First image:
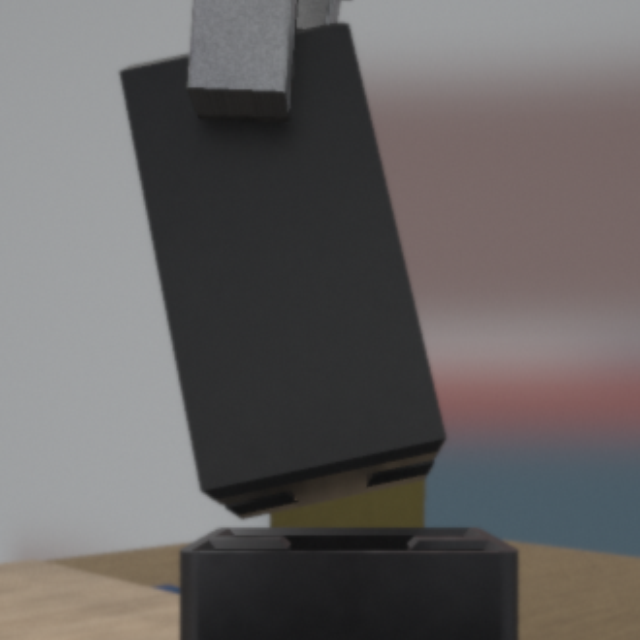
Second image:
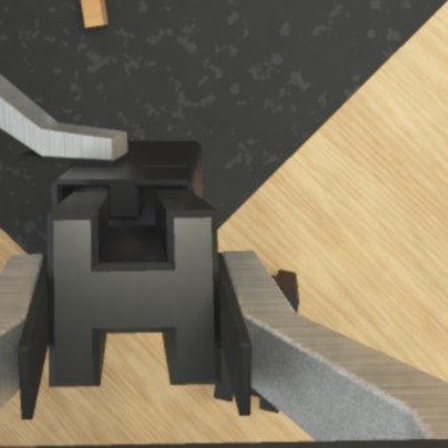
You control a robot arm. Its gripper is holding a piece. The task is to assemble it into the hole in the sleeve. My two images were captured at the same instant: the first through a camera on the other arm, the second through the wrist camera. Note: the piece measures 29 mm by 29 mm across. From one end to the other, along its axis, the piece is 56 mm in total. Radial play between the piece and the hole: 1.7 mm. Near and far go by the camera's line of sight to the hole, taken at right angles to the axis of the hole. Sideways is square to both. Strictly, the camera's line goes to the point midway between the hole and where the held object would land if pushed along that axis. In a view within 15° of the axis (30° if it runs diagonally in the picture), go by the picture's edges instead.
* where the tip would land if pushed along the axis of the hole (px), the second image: (136, 240)
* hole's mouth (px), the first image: (349, 537)
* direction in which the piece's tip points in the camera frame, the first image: [0.21, 0.96, -0.16]
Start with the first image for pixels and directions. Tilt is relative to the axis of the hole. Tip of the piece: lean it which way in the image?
Left
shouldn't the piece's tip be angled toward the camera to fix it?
no
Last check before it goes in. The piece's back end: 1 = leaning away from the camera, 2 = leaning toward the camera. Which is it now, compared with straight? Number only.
1
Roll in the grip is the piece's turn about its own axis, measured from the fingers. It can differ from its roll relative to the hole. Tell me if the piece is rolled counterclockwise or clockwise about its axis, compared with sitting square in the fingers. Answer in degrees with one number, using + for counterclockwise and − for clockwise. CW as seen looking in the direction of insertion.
0
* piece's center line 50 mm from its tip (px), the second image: (133, 292)
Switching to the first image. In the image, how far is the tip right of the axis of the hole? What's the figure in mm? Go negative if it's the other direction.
-2.4
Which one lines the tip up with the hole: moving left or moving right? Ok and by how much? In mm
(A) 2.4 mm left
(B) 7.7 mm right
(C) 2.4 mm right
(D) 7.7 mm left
C
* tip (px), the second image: (132, 248)
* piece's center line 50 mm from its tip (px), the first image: (254, 134)
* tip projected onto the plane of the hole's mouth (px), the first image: (330, 535)
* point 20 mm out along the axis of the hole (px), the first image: (349, 378)
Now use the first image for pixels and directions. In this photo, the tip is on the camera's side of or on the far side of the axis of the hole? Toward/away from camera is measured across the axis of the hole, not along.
far side
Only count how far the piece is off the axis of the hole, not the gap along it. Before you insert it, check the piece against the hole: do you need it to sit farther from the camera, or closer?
Closer
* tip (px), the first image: (330, 489)
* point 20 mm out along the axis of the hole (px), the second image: (110, 280)
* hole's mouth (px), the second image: (123, 248)
